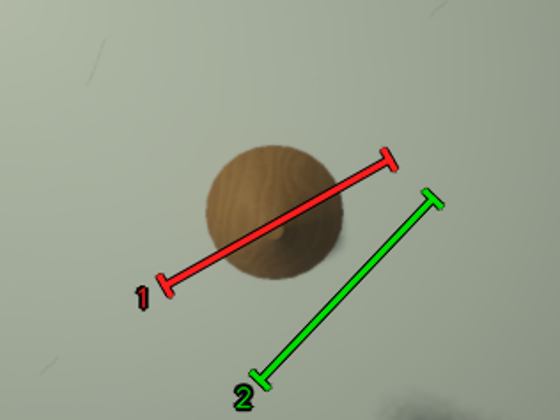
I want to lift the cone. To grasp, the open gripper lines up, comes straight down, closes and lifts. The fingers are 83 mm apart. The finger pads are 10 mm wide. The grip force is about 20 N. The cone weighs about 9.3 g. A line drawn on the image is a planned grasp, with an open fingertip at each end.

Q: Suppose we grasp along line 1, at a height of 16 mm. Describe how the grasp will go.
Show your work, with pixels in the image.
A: Open fingertips: (165, 285) and (389, 159)
Way in: clear.
The fingers overlap it by 7 mm from their tips.
They meet a corner or a slope.
That's too steep for friction to hold.
Answer: It slips out of the fingers as they lift.
